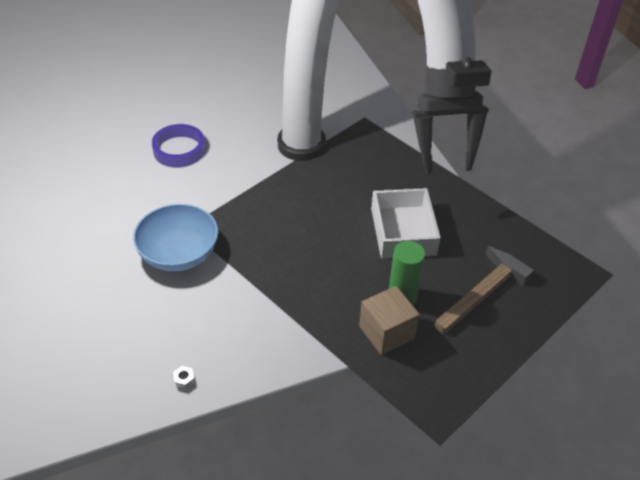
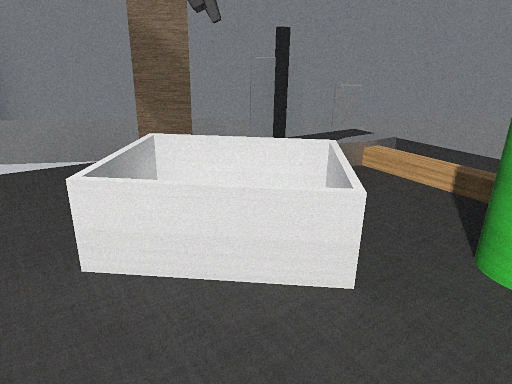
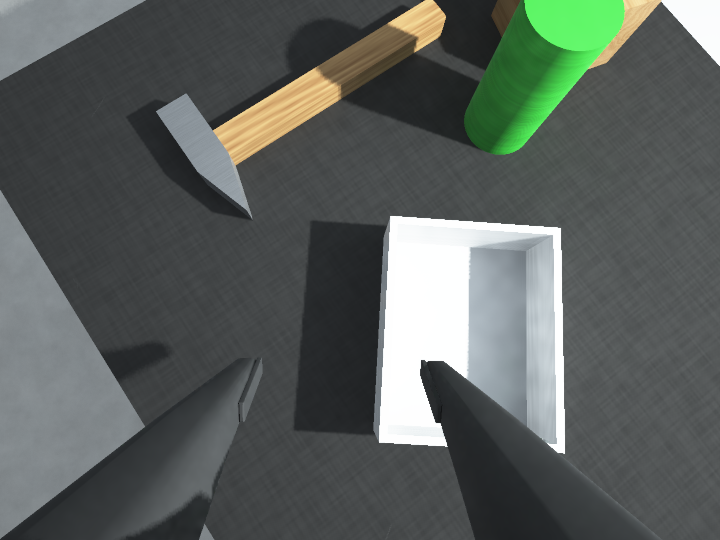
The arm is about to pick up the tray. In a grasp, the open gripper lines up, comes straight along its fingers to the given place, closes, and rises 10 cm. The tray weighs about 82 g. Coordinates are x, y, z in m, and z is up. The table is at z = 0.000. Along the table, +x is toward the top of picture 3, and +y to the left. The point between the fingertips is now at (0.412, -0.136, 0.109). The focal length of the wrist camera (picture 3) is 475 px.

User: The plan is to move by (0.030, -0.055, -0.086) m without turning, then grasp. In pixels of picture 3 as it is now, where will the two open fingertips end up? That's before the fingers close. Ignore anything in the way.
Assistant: (391, 308) and (492, 310)

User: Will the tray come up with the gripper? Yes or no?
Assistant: No
